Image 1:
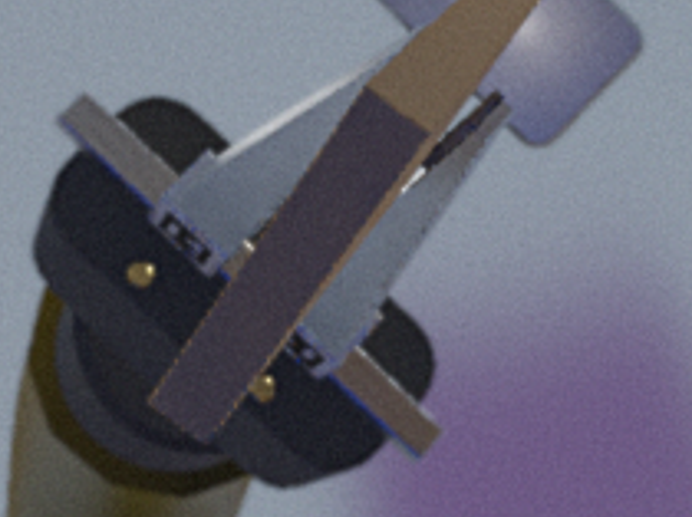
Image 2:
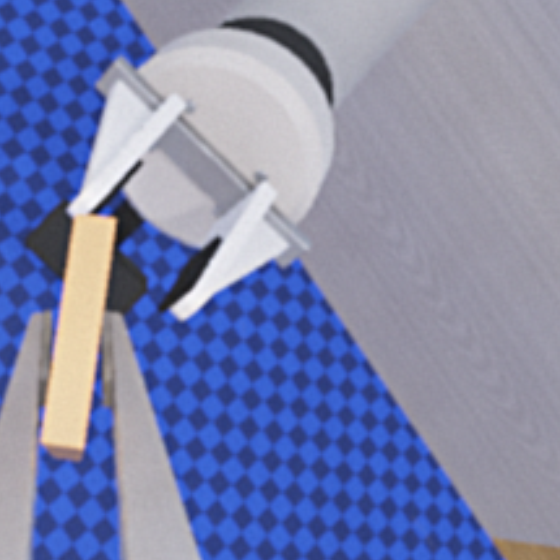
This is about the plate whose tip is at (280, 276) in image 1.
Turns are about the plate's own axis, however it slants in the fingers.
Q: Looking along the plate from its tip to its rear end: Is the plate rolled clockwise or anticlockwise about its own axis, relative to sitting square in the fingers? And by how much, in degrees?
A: Anticlockwise, 8°
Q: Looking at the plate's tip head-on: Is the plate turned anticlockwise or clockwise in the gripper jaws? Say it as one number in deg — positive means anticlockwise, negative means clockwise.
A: 8
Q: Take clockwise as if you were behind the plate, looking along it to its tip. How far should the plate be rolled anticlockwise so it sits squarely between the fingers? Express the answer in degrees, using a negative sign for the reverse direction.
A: 8
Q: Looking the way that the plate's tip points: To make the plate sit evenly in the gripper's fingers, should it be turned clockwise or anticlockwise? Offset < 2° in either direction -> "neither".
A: Anticlockwise
